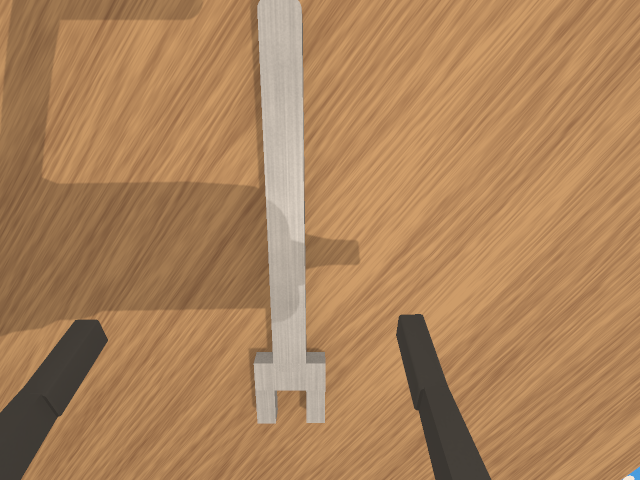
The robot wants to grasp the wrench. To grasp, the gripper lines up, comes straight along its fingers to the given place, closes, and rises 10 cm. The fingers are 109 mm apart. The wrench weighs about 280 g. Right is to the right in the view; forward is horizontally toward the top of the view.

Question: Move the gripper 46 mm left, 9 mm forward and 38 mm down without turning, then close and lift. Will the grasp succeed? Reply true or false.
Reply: false

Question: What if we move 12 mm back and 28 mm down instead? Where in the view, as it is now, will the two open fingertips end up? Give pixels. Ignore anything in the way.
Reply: (143, 320) and (382, 316)
